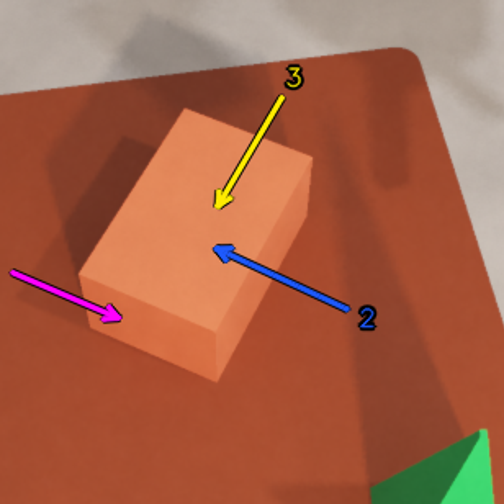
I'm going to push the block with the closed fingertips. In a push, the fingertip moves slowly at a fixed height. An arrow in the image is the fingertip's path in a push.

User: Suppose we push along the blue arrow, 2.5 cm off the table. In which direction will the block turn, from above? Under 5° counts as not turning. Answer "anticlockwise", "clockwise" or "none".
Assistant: none

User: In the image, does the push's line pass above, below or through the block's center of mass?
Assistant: Through it

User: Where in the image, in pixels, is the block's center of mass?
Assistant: (200, 242)
